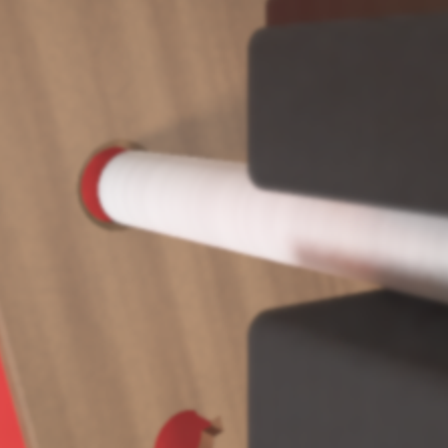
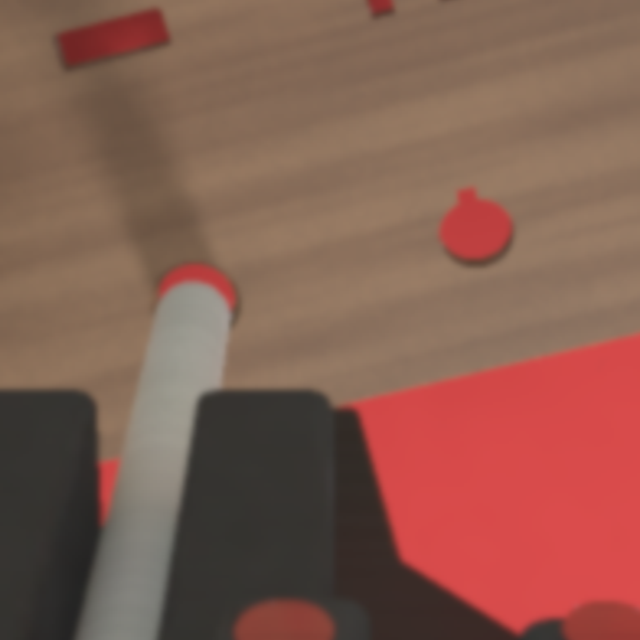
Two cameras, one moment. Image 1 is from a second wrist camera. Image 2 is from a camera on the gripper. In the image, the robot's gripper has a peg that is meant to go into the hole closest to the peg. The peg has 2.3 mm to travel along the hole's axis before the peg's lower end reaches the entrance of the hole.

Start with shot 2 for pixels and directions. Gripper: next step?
It's lined up and straight, so slide it straight in.
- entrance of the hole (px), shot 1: (120, 185)
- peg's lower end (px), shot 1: (132, 187)
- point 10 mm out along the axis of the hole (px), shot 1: (179, 195)
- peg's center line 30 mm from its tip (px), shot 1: (373, 230)
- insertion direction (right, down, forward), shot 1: [-0.63, 0.00, 0.78]
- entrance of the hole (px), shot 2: (195, 303)
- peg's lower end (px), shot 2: (193, 315)
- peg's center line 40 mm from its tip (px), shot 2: (134, 617)
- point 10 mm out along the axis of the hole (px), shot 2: (184, 358)
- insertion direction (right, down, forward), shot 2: [0.00, -0.28, 0.96]
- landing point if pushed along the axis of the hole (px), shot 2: (195, 303)
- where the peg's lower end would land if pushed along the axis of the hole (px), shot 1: (119, 185)
